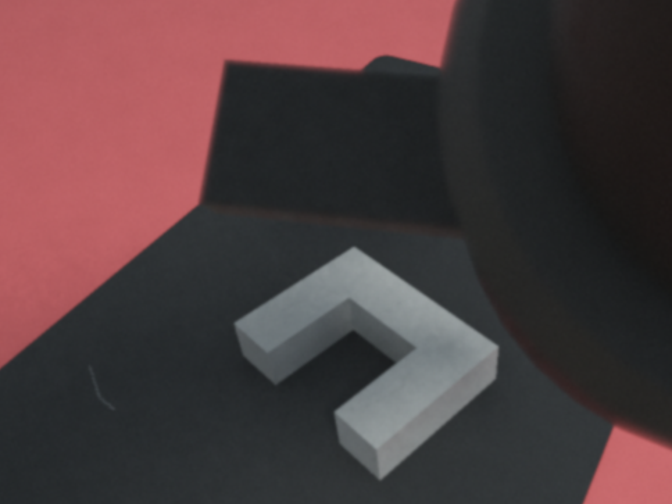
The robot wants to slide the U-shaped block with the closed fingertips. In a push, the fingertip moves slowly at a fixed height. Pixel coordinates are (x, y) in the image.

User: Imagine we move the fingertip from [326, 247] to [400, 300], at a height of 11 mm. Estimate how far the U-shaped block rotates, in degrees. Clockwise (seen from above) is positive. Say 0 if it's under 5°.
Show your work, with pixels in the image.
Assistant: In the image, it goes mostly right.
The center of mass is at [374, 344].
The push's line passes above the center of mass.
Pushing right, above the center of mass, turns it clockwise.
Answer: 21
